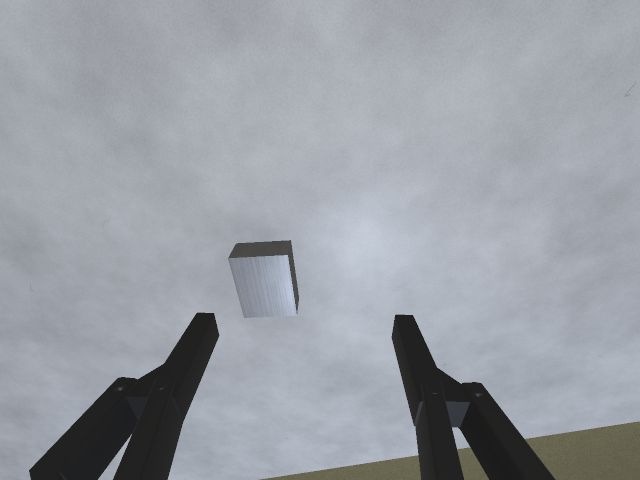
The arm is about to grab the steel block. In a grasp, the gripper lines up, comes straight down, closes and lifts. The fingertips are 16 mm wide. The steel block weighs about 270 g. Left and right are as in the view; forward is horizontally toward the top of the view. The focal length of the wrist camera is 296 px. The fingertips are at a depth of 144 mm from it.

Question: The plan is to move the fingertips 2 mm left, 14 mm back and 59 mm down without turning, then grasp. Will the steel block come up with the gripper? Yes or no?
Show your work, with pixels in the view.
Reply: Open fingertips: (245, 276) and (370, 277)
Their height above the table: 6 mm
Way in: a finger hits the steel block at (241, 297).
Answer: No
